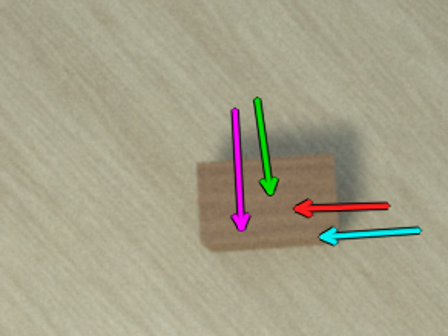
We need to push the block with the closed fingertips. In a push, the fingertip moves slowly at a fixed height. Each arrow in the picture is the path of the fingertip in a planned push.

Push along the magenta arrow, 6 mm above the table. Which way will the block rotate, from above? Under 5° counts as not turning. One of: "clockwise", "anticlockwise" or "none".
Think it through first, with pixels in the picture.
The push goes from (234, 110) to (241, 228).
In the picture, it goes mostly down.
The center of mass is at (270, 205). Projected to the push's height, it's at (272, 209).
The push's line passes left of the center of mass.
Pushing down, left of the center of mass, turns it counterclockwise.
Answer: anticlockwise
